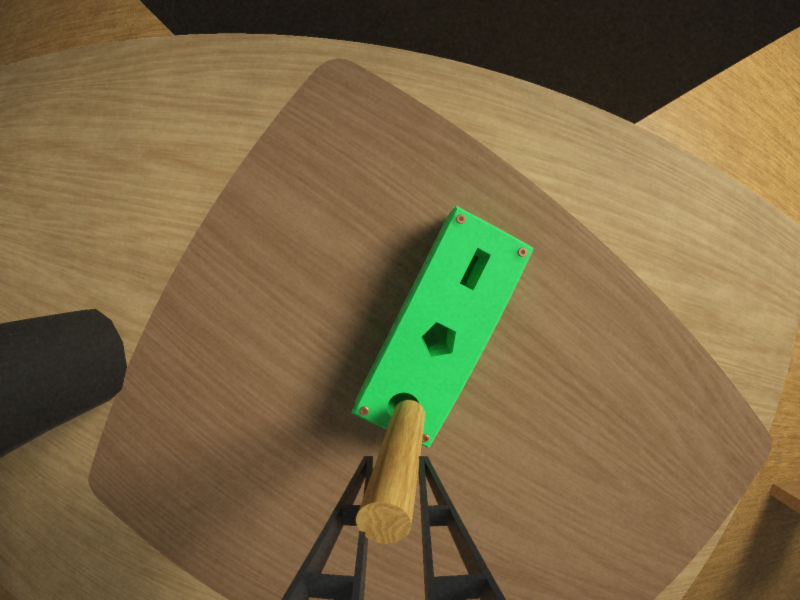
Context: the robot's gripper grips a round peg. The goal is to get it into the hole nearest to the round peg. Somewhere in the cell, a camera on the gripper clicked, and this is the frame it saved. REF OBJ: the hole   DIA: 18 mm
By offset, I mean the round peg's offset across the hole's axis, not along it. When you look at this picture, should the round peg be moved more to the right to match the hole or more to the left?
left
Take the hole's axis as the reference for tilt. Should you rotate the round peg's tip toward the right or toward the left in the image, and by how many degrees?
Toward the left, 6°
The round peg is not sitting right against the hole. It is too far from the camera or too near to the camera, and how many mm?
Too far from the camera, by 3 mm.
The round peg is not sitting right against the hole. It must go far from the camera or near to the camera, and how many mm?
Near to the camera, by 3 mm.
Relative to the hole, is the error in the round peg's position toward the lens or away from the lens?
Away from the lens
